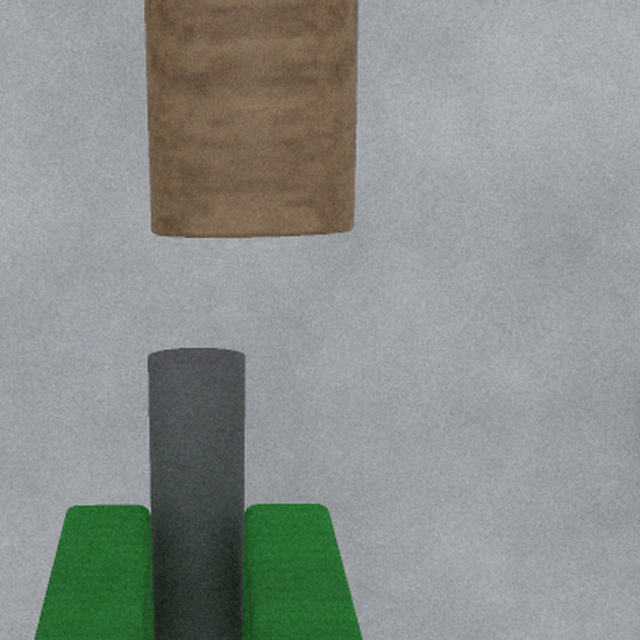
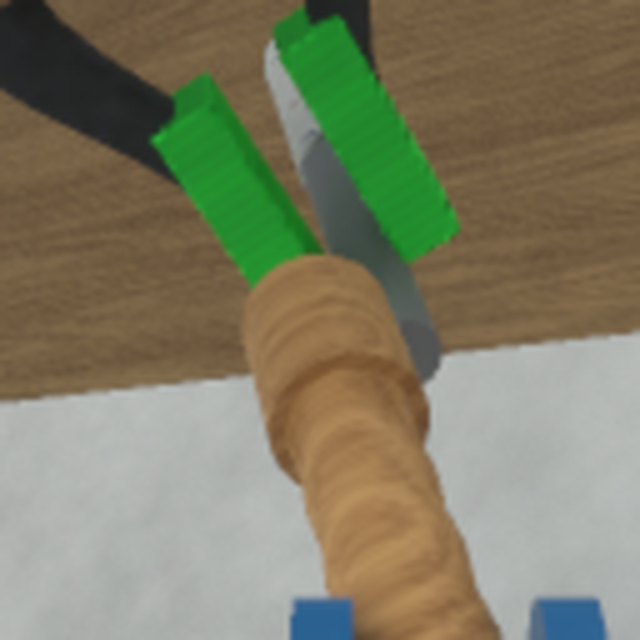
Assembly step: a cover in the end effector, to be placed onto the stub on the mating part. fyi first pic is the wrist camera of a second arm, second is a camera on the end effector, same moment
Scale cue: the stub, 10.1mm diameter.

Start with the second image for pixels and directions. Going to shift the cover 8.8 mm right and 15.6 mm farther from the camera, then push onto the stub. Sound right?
Yes. It's already straight, so go ahead.
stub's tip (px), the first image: (196, 355)
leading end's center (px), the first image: (252, 232)
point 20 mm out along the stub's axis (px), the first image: (195, 153)
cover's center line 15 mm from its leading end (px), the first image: (251, 41)
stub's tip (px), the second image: (403, 356)
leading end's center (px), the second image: (315, 323)
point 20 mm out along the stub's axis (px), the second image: (433, 437)
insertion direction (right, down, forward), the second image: [-0.17, -0.64, 0.75]
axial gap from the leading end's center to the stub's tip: 13.6 mm
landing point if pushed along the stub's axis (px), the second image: (300, 271)
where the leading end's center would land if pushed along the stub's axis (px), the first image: (250, 390)
